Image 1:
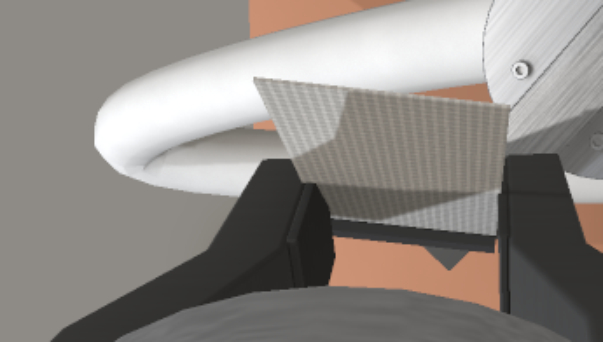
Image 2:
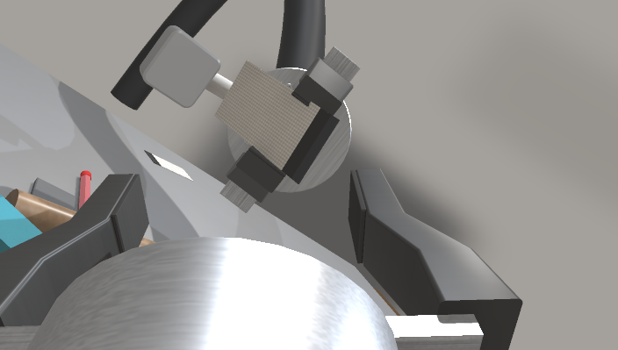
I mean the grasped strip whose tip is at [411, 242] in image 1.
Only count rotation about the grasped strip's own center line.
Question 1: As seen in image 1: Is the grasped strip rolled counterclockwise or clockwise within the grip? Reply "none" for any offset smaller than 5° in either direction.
clockwise
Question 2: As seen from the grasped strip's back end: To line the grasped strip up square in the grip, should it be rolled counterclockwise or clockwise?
counterclockwise
